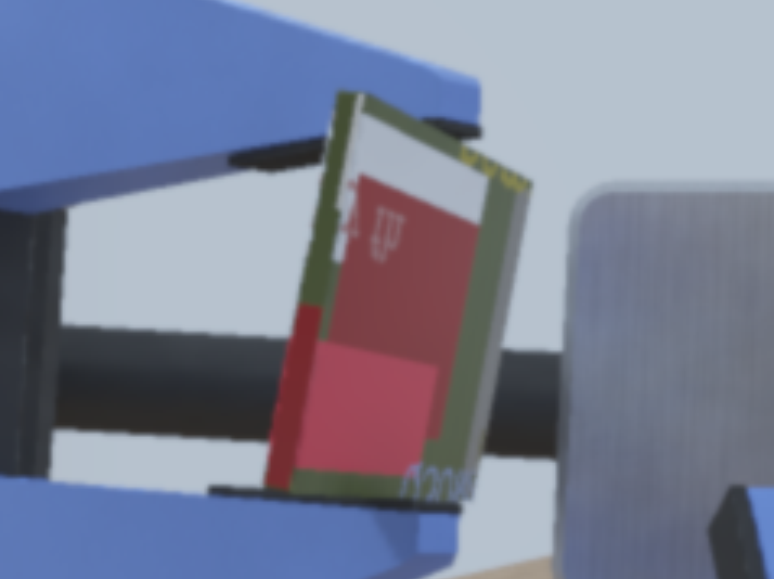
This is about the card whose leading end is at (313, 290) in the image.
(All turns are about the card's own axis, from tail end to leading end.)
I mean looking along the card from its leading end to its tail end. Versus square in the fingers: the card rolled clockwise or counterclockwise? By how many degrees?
clockwise, 8°

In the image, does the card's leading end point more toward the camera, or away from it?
toward

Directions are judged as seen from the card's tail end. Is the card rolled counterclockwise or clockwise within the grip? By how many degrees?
counterclockwise, 8°
